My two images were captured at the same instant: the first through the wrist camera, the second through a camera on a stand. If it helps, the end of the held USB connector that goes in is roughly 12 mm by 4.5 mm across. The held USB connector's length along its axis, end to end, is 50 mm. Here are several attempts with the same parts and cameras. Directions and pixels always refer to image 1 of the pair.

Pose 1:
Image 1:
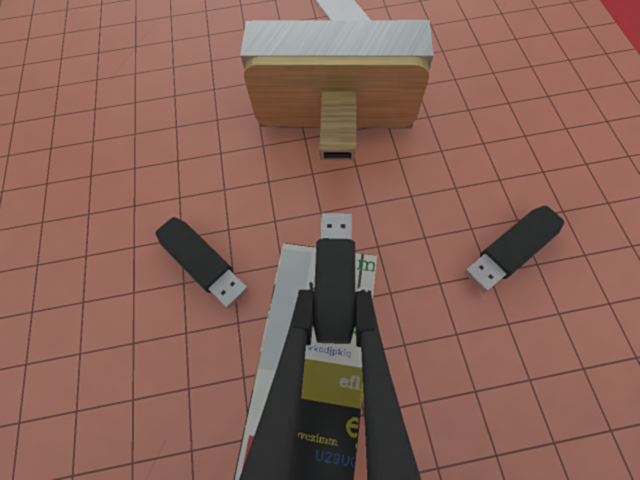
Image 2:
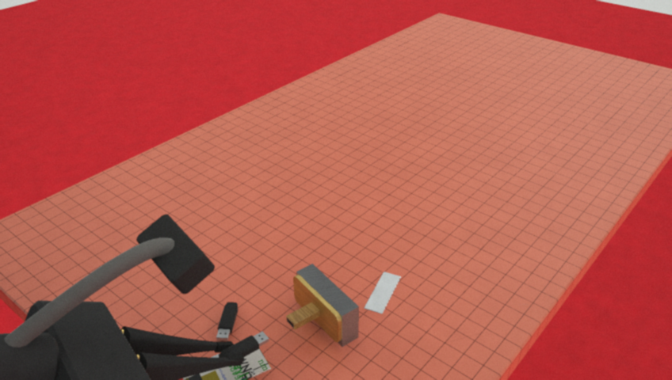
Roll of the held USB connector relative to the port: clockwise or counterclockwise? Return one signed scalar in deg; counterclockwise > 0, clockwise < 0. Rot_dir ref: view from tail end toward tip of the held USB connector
0
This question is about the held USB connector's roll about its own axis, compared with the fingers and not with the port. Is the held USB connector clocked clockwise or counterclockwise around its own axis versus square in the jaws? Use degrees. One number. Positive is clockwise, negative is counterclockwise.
0
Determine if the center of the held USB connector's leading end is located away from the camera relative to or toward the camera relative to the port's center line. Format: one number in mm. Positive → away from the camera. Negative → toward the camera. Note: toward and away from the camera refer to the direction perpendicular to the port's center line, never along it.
0.0
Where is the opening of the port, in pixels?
[337, 155]

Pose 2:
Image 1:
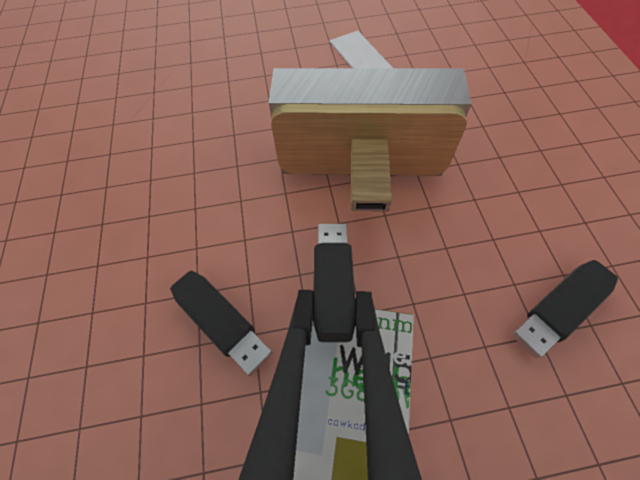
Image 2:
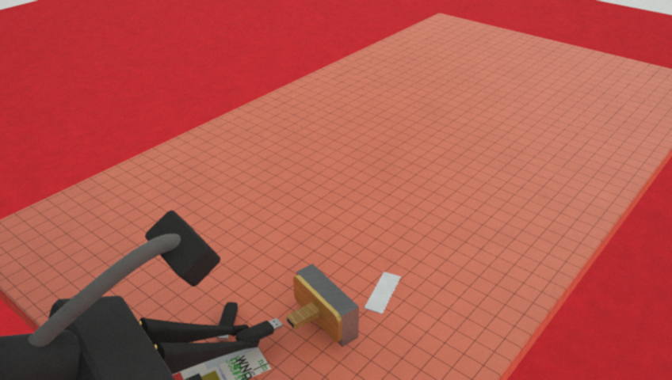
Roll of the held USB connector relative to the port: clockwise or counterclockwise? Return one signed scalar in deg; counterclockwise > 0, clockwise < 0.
0
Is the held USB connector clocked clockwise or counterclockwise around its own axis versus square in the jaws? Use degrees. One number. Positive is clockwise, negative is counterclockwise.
0
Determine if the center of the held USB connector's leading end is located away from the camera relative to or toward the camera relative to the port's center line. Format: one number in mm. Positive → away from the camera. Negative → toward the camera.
9.8
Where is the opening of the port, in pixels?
[370, 206]

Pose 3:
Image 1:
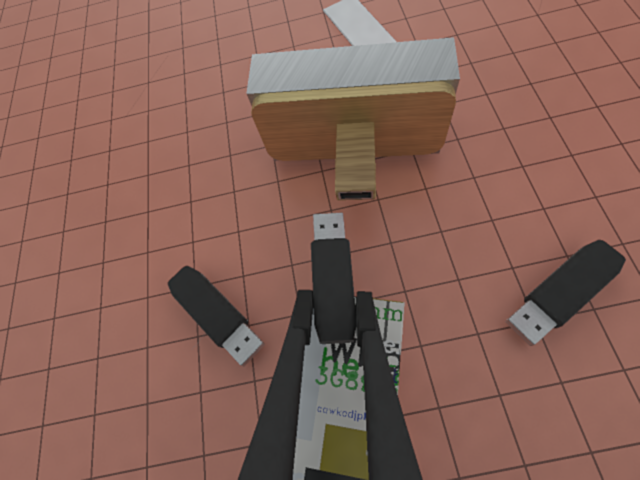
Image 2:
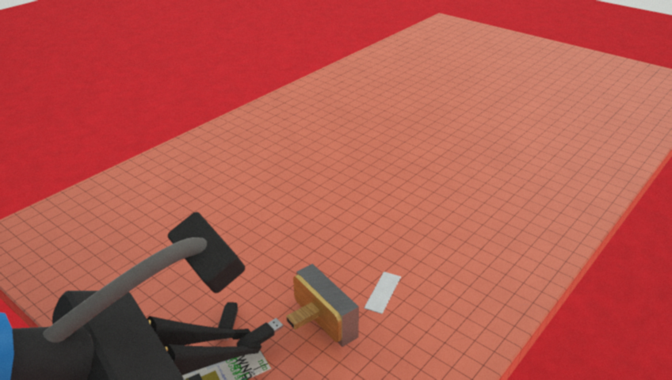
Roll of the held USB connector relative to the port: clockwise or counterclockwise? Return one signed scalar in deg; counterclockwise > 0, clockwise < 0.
-6
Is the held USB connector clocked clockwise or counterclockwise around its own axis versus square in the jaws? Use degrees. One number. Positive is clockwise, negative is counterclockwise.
0
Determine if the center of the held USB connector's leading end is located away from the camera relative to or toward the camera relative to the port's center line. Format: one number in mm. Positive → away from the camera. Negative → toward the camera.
6.1
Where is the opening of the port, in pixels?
[355, 195]

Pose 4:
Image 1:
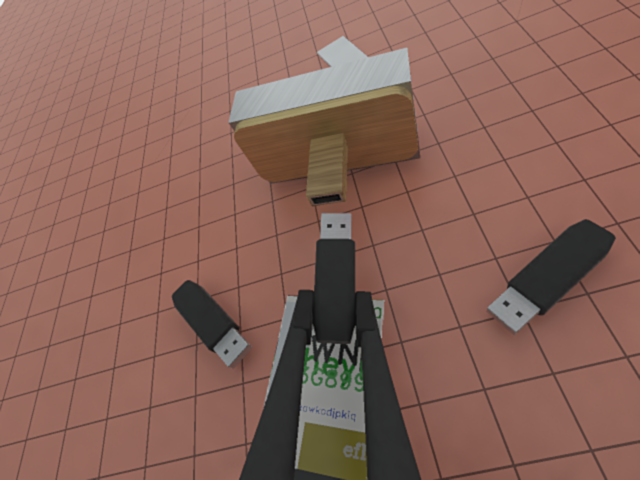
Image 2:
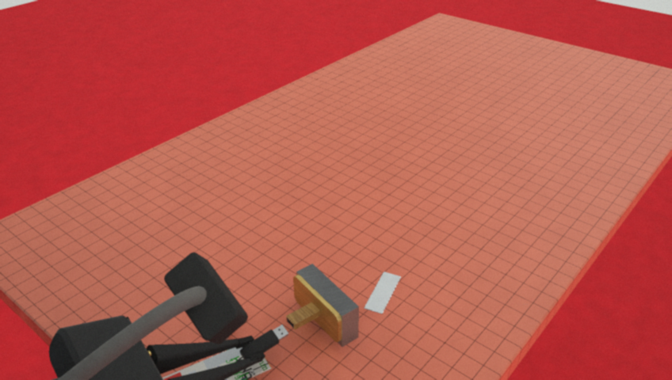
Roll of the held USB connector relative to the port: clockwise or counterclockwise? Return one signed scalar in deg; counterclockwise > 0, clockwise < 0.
-15
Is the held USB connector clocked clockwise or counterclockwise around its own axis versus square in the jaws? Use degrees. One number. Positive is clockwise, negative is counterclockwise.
-1
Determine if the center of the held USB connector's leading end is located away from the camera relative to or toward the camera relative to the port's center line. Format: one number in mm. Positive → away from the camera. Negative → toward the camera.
-1.3
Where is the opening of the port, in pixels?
[326, 199]

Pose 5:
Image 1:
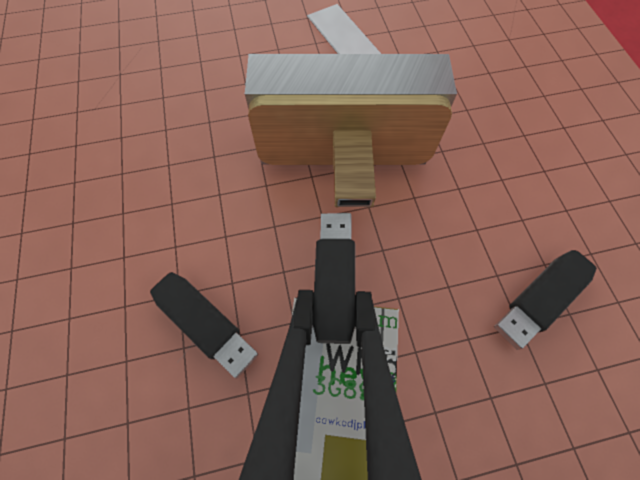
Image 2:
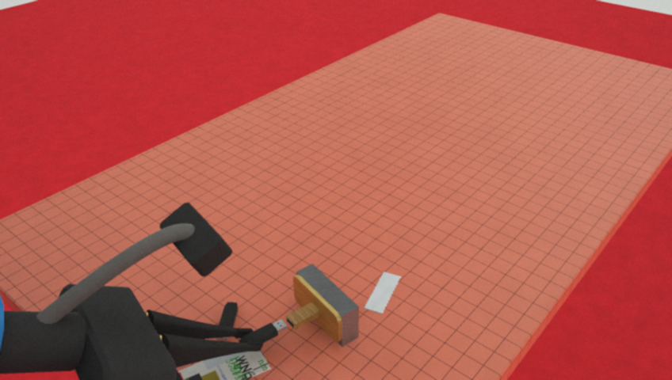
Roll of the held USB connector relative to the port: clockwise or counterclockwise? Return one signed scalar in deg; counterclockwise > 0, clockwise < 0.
6
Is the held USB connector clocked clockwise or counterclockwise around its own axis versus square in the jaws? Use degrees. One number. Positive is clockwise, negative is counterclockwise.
-4
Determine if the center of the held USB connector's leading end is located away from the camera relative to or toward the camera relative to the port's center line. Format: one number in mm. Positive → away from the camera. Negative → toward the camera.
4.9
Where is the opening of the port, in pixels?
[354, 202]

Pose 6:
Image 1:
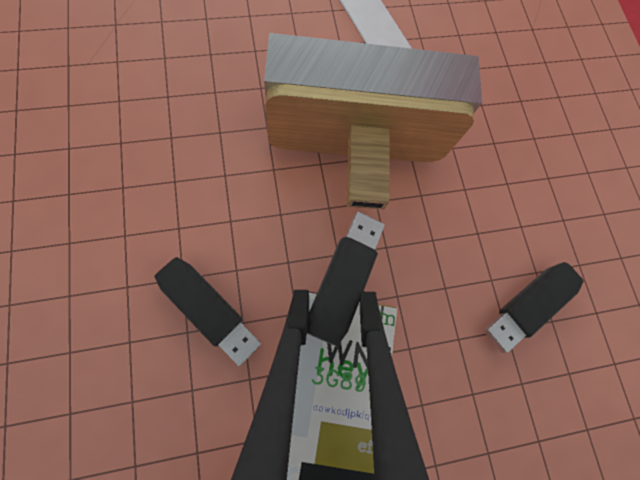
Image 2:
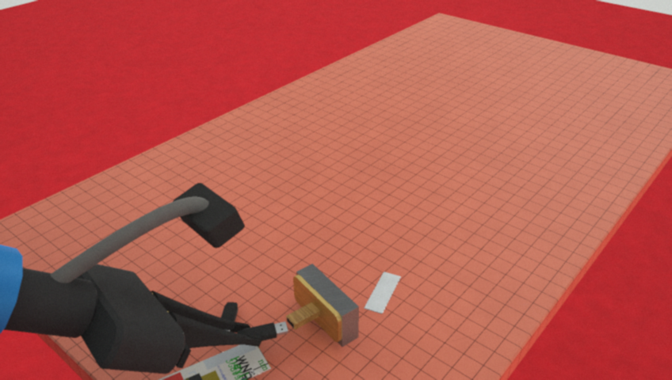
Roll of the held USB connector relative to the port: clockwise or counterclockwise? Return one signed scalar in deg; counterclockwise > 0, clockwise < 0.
-8
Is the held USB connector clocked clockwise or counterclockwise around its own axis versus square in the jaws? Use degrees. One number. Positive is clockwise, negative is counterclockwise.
16
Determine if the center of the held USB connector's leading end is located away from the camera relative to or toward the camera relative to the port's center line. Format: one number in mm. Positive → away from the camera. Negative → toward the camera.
2.2
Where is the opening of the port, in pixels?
[367, 204]
